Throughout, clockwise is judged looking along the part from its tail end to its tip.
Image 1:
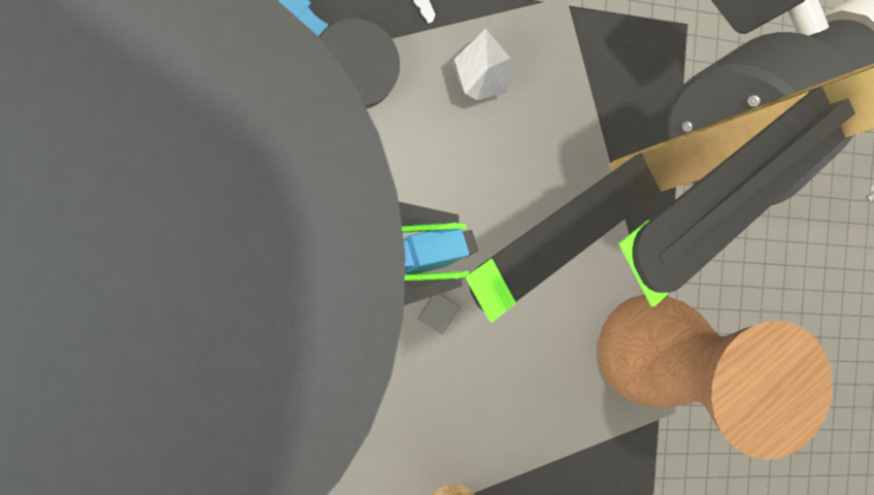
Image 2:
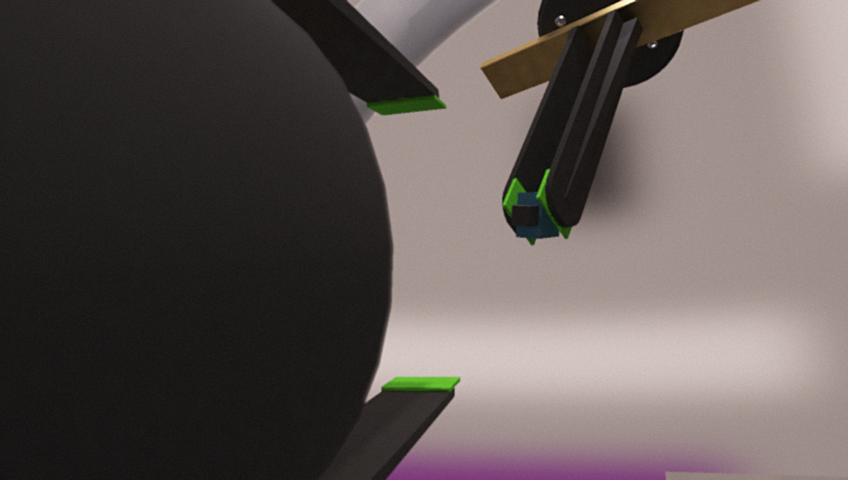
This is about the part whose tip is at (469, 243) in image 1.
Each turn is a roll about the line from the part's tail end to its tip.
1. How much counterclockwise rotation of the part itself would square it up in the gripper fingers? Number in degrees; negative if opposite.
-14

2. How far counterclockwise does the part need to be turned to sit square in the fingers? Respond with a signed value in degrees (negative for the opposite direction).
-14
